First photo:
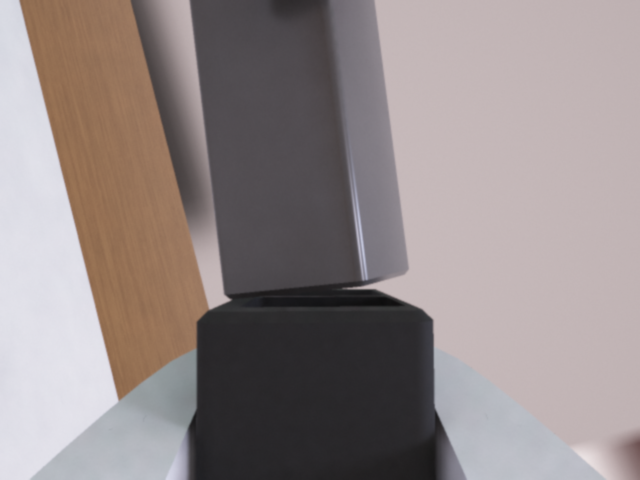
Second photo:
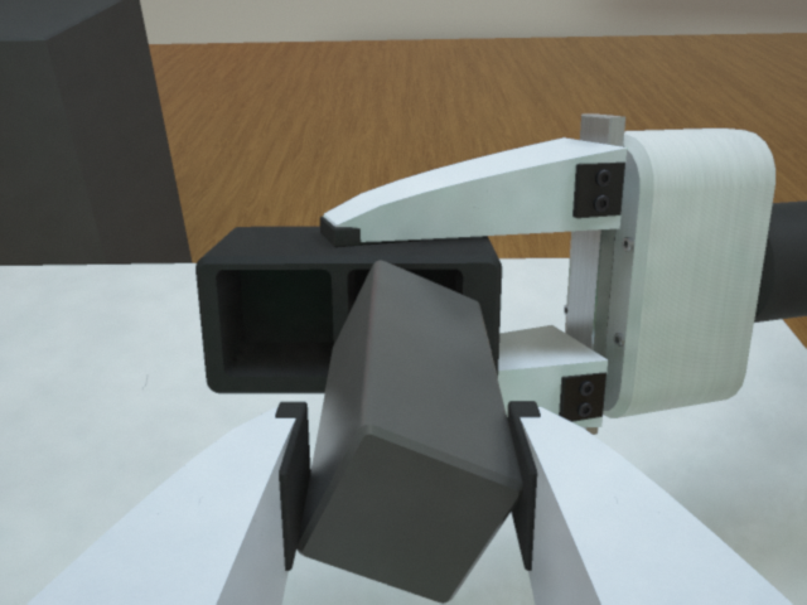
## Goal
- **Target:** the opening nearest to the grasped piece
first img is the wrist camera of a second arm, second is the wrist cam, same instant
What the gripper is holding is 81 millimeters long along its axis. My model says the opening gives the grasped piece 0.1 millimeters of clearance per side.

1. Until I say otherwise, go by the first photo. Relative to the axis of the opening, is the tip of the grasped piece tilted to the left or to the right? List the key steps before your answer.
Tip at [322, 286]
50 mm back along its center line: [295, 70]
If it were straight, that would be at [320, 69]
The difference has a component of 25.3 px to the left
At about 4.34 px/mm, that's 25.3 / 4.34 = 5.8 mm
Its tail end leans asin(5.8 / 50) = 7° that way, so its tip points to the right
Answer: right
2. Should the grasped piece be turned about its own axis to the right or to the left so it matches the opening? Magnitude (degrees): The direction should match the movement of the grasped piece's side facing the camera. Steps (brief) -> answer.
Across its tip, its midline runs from [264, 292] to [386, 279]
Matched to the opening, that would run from [255, 294] to [389, 278]
So it's rolled about 25° to the left
Answer: 25° right
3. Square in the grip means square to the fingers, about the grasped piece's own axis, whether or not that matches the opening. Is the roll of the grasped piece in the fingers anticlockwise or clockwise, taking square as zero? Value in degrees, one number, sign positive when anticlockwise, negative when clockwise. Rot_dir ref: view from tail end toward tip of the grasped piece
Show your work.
Across its tip, its midline runs from [264, 292] to [386, 279]
Square in the fingers, that would run from [255, 294] to [389, 278]
So it's rolled about 25° clockwise
Answer: -25
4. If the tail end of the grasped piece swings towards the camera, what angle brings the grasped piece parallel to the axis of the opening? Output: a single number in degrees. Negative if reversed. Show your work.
Tip at [322, 286]
50 mm back along its center line: [295, 70]
If it were straight, that would be at [320, 69]
The difference has a component of 0.7 px nearer to the camera
At about 1.49 px/mm, that's 0.7 / 1.49 = 0.5 mm
Its tail end leans asin(0.5 / 50) = 1° that way, so its tip points further from the camera
Answer: -1
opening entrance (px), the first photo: [321, 301]
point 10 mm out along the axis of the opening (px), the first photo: [321, 257]
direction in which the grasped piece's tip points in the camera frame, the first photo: [0.12, 0.99, -0.03]
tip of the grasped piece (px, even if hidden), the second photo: [405, 327]
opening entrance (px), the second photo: [405, 323]
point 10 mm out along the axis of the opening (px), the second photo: [405, 335]
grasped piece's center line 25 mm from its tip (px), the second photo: [406, 370]
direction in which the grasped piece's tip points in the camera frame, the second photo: [0.00, -0.41, 0.91]
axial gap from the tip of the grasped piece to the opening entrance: 3.4 mm
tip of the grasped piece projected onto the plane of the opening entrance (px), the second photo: [405, 323]
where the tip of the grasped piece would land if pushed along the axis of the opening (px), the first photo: [322, 301]
